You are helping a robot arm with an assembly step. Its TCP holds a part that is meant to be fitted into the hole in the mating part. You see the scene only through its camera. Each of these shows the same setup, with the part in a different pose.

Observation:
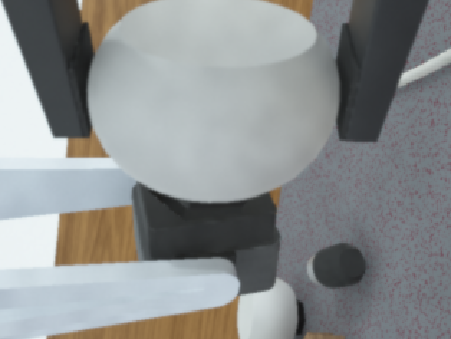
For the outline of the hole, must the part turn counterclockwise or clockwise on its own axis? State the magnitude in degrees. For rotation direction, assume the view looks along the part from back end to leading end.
3° counterclockwise
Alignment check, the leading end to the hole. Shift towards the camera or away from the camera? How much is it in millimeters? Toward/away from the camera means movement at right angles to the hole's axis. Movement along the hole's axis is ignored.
12.1 mm away
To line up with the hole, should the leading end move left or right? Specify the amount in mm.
1.3 mm left
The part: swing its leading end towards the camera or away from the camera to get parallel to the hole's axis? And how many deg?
1° away
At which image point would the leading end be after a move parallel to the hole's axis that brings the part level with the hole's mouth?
(207, 219)

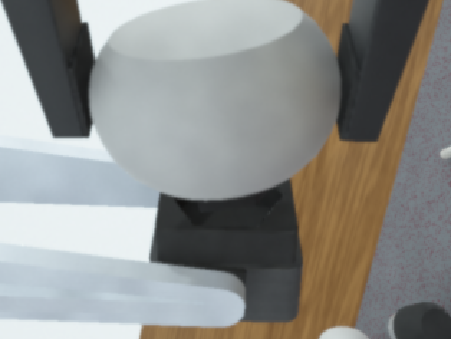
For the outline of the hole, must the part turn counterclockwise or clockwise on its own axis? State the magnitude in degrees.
0°
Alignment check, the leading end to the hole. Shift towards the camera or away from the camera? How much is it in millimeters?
5.2 mm away
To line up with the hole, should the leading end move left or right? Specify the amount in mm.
0.3 mm left
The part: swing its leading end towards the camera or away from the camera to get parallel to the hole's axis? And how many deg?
0°
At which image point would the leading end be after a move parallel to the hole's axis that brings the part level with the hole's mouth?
(227, 207)

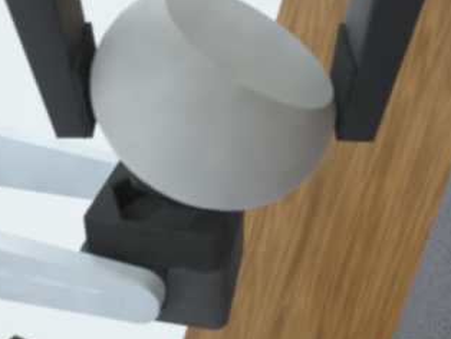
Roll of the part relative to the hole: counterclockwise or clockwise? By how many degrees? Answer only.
10° counterclockwise
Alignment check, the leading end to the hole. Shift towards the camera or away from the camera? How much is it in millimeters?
3.5 mm away
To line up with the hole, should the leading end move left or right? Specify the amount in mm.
0.2 mm right
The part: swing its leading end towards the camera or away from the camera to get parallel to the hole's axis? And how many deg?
13° towards
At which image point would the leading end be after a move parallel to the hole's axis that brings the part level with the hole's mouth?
(165, 200)

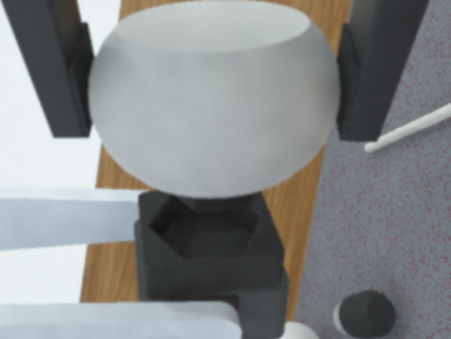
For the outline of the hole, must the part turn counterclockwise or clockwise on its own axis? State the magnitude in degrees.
3° counterclockwise
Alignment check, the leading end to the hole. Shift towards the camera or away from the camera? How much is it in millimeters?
3.4 mm away
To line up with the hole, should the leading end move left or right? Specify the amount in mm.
2.2 mm left
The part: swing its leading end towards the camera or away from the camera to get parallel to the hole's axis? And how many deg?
3° away
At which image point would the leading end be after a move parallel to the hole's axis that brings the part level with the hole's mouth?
(216, 230)

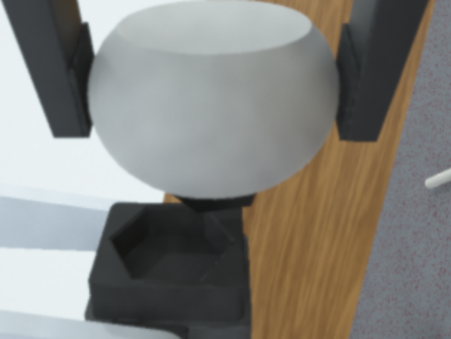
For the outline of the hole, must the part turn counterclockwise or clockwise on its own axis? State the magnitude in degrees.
13° clockwise
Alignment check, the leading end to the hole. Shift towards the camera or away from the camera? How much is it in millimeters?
6.0 mm towards
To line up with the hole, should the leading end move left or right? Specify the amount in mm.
9.0 mm left
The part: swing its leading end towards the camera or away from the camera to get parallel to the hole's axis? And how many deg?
0°
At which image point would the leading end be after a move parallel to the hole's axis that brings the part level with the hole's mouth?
(214, 219)

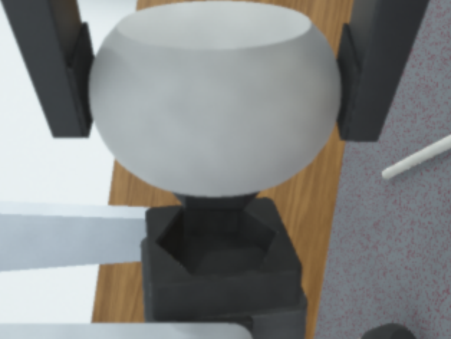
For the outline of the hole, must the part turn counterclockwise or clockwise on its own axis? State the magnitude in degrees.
10° counterclockwise
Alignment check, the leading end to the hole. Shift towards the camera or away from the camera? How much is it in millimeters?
3.4 mm towards
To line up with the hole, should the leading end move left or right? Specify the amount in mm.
0.4 mm right
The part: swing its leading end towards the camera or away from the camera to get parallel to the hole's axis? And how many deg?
0°
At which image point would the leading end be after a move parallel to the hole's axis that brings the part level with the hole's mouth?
(216, 225)

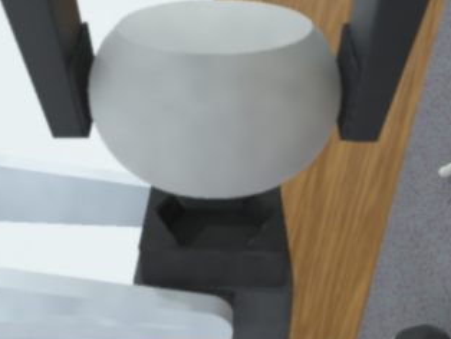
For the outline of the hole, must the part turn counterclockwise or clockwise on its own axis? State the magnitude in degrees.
0°
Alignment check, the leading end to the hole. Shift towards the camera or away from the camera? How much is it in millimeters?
0.0 mm
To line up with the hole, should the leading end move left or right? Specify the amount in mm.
0.0 mm
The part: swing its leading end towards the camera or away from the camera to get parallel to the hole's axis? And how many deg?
0°
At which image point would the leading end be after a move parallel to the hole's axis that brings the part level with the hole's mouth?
(214, 210)

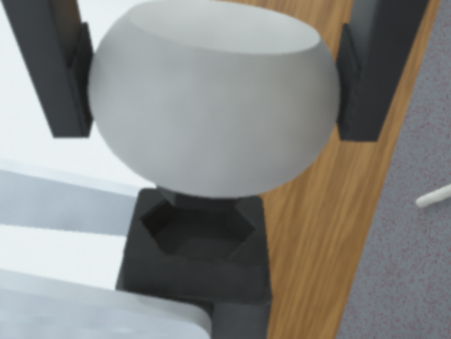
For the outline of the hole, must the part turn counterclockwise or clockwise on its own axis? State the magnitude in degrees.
4° clockwise
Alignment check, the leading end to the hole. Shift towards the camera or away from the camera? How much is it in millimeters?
2.1 mm away
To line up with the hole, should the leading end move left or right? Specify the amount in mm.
0.0 mm
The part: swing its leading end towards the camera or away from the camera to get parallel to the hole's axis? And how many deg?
1° towards
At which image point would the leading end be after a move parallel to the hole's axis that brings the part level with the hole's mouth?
(198, 228)
